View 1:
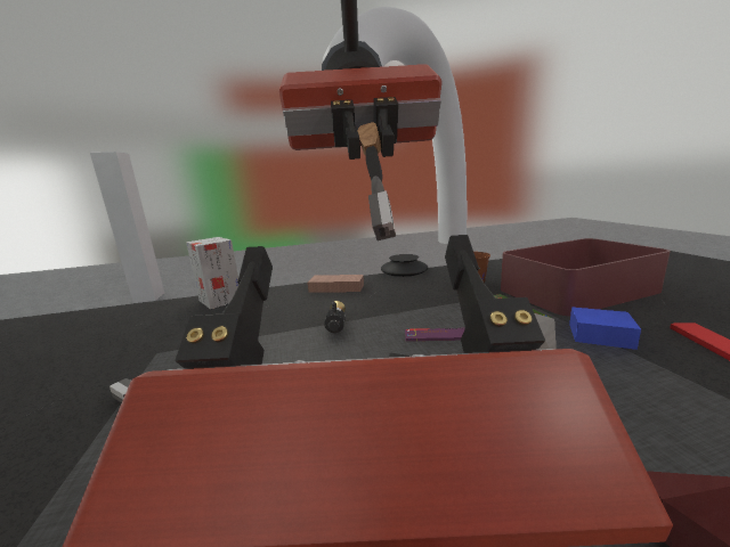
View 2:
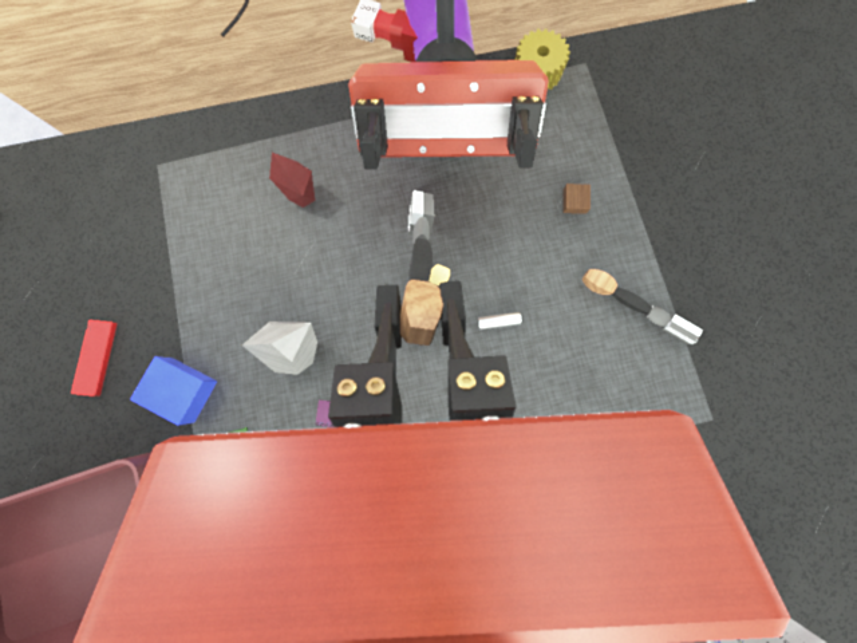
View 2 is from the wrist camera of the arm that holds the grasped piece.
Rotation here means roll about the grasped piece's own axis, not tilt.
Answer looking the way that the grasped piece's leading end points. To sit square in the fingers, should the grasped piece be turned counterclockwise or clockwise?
Counterclockwise
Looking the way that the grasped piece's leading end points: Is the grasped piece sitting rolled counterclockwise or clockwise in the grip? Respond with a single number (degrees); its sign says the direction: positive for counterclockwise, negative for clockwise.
-14
